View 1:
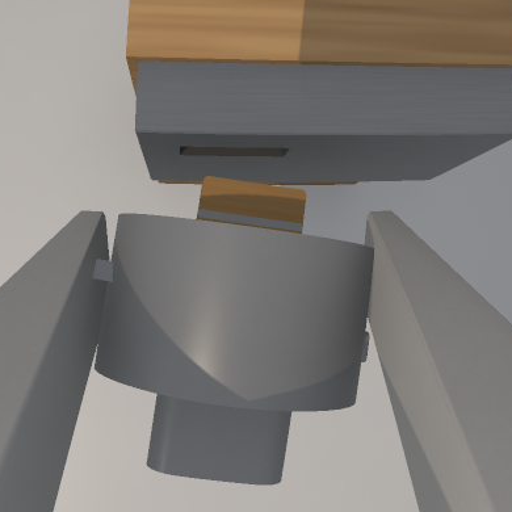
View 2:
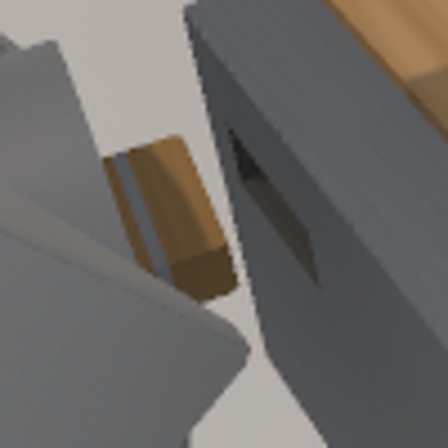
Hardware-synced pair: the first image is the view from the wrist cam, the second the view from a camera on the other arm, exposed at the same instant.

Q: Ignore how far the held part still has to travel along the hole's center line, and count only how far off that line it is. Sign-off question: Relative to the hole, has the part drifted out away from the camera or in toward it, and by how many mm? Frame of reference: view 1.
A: In toward the camera, 5 mm
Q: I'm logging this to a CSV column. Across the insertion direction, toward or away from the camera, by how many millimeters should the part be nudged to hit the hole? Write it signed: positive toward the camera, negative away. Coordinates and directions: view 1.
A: -5
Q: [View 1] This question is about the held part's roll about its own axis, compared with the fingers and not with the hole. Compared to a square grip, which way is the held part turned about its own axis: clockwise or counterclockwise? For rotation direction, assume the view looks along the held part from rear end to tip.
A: clockwise
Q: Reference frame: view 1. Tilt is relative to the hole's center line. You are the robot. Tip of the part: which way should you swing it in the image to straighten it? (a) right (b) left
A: b
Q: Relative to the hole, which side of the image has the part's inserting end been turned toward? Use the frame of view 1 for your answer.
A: Right
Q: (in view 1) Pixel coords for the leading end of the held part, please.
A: (253, 185)
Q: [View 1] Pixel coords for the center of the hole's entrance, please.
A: (233, 151)
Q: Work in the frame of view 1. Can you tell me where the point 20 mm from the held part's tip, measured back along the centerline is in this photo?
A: (237, 305)
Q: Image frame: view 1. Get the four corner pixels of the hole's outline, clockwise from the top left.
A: (184, 147), (285, 148), (280, 155), (184, 154)
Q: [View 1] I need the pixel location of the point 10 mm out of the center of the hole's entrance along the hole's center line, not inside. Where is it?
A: (233, 208)
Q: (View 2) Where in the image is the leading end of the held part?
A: (210, 209)
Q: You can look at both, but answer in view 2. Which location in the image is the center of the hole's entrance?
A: (273, 206)
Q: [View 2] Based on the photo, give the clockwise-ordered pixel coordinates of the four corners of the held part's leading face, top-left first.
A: (182, 136), (228, 242), (239, 286), (194, 179)
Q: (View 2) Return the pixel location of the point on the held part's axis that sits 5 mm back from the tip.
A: (158, 227)
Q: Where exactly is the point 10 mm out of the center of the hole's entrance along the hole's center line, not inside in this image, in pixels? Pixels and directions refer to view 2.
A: (176, 248)
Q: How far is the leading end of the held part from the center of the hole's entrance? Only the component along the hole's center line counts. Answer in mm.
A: 7 mm
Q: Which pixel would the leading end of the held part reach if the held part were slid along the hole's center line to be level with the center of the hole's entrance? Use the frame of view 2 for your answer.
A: (276, 180)
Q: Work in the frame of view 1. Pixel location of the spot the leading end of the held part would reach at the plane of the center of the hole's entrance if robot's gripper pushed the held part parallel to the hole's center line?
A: (253, 145)
